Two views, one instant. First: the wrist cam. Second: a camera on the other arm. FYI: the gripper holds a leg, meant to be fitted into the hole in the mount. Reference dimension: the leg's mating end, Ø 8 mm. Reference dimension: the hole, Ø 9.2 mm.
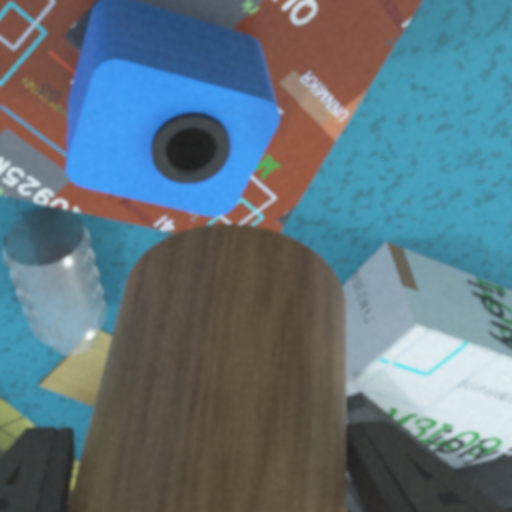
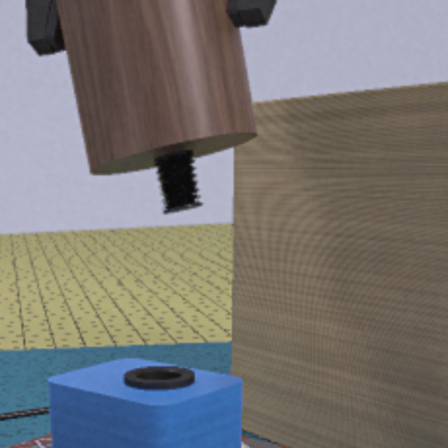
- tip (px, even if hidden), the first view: (237, 265)
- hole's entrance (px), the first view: (190, 152)
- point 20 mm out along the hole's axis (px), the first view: (200, 226)
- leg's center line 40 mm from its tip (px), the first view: (208, 490)
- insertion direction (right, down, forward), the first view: [-0.03, -0.79, 0.61]
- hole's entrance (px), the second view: (159, 374)
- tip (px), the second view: (183, 209)
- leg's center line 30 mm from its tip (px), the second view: (152, 42)
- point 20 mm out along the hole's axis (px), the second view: (157, 273)
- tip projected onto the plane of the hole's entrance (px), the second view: (184, 373)
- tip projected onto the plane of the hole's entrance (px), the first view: (216, 140)
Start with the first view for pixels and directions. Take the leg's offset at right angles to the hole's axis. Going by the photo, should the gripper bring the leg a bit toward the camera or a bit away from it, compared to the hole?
A bit away from the camera, 1.3 mm.
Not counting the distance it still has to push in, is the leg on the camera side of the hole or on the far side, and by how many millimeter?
On the camera side, 1.3 mm.
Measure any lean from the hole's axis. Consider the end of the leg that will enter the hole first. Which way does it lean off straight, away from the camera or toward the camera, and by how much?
Away from the camera, 4°
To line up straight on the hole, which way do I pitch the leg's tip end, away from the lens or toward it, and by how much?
Toward the lens, 4°
